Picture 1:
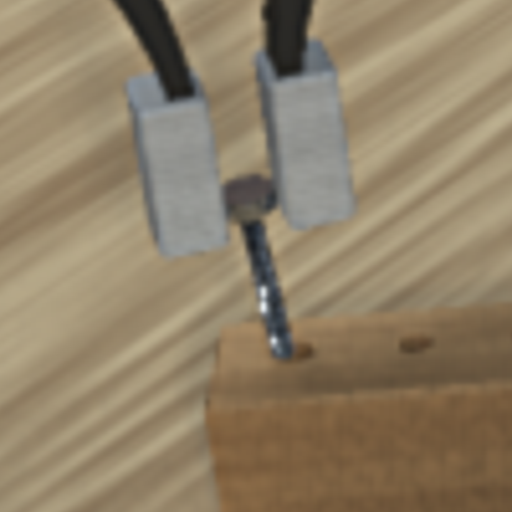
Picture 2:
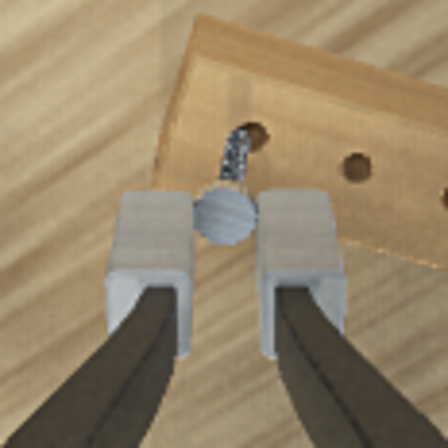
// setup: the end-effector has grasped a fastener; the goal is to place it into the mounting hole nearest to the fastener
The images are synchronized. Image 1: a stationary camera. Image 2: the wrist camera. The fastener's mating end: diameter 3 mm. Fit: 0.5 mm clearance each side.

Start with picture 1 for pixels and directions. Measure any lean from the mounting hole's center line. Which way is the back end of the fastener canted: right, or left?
It's canted left.

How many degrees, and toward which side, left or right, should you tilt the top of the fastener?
4 degrees, right

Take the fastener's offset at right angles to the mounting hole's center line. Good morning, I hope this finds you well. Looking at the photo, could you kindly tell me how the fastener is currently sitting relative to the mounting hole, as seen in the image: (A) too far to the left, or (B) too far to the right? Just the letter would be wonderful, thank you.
A

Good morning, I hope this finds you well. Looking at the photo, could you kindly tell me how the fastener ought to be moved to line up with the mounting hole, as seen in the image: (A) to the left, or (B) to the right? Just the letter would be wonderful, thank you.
B
